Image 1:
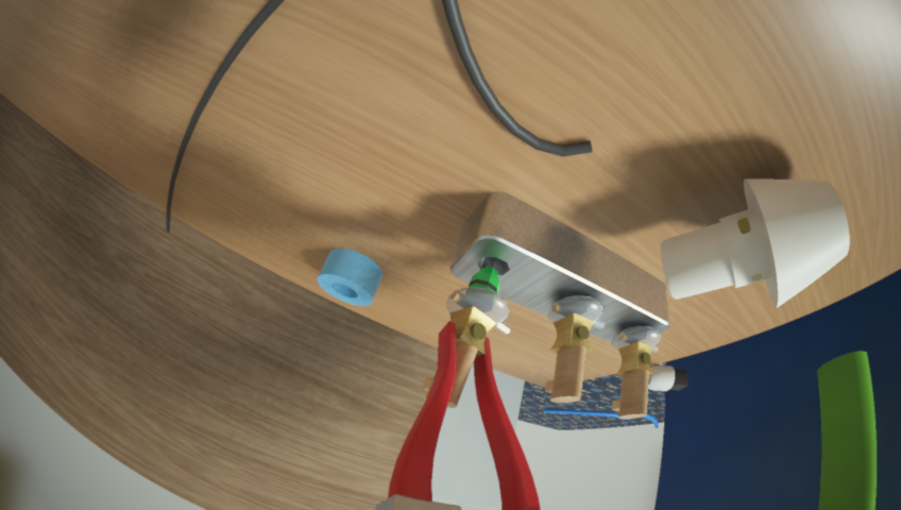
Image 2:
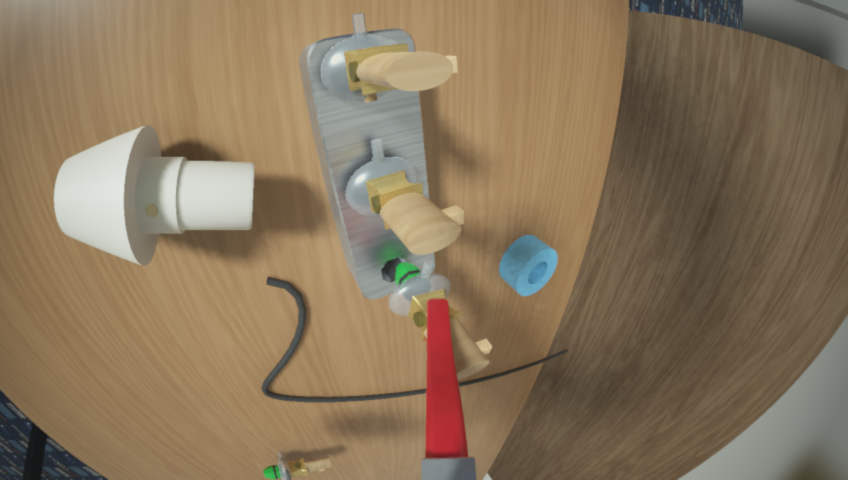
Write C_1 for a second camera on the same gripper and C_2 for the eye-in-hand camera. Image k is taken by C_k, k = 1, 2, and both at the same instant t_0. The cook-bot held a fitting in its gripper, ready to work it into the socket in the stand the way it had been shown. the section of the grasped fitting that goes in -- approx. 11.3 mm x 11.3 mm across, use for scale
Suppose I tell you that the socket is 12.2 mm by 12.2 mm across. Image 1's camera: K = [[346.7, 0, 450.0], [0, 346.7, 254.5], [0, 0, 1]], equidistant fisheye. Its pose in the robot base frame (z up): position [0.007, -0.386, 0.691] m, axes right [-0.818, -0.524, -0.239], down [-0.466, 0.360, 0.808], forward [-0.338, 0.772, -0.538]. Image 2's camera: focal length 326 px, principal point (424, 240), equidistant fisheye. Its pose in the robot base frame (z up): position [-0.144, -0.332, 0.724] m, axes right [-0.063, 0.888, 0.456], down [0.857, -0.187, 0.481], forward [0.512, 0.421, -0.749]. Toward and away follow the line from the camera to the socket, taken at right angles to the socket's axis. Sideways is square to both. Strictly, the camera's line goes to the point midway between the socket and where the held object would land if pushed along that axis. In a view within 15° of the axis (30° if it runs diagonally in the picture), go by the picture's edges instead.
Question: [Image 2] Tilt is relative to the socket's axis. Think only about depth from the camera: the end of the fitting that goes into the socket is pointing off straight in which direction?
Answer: Toward the camera
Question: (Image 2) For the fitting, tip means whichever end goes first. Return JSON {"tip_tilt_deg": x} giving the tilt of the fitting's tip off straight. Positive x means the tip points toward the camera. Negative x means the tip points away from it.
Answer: {"tip_tilt_deg": 7}
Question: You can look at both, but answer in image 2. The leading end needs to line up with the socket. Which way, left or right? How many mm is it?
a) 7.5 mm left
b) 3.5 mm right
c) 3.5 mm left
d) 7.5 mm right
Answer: c
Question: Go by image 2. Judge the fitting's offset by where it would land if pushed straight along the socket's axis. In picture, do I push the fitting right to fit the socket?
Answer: No
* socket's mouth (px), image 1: (493, 266)
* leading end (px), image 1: (489, 271)
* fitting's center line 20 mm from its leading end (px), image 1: (475, 311)
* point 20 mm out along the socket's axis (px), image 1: (484, 310)
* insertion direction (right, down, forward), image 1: [0.24, -0.81, 0.54]
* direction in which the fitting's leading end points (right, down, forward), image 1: [0.34, -0.75, 0.56]
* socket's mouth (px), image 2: (394, 270)
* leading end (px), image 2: (402, 267)
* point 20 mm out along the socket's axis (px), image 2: (413, 297)
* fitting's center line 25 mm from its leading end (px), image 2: (428, 306)
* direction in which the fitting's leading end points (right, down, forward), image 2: [-0.46, -0.58, 0.67]
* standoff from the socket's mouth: 0.5 mm
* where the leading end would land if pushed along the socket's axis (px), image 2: (401, 266)
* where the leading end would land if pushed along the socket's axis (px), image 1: (490, 270)
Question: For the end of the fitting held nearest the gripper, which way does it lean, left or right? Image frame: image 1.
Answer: left
